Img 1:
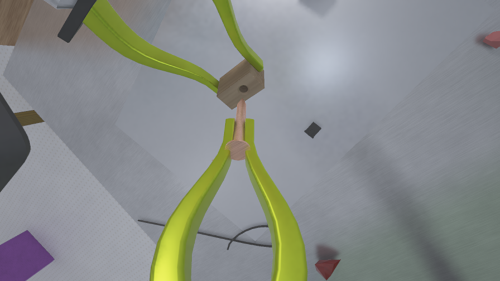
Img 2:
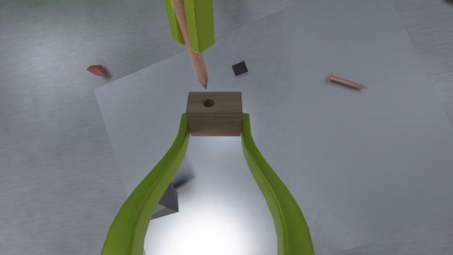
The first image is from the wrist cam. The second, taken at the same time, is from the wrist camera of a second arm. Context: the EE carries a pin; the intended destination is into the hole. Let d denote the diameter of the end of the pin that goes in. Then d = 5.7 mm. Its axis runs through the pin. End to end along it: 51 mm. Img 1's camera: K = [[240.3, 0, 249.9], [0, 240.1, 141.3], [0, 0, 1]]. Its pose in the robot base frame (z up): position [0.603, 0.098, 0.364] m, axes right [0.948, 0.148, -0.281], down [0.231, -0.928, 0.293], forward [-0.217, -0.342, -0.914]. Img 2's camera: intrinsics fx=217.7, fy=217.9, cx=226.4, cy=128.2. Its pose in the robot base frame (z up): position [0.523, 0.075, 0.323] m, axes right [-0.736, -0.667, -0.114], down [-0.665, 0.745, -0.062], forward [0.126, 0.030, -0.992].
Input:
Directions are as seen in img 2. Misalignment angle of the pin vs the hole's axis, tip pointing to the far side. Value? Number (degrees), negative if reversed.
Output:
7

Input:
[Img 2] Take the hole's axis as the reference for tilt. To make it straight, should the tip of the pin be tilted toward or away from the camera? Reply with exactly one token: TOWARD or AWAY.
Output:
TOWARD

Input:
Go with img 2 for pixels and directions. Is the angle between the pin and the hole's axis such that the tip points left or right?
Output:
Right
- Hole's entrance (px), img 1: (243, 90)
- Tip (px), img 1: (242, 98)
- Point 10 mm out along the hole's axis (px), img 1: (242, 99)
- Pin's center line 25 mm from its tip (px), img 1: (240, 120)
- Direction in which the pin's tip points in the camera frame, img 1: [0.02, -0.63, 0.78]
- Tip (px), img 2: (205, 88)
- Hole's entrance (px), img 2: (208, 101)
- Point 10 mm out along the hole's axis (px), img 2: (207, 88)
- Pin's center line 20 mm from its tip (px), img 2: (197, 58)
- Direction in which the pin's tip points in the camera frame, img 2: [0.11, 0.49, 0.87]
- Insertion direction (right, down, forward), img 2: [0.00, 0.60, 0.80]
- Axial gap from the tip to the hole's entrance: 1.10 cm
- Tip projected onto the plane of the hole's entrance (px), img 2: (207, 103)
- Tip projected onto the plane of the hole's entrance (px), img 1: (243, 88)
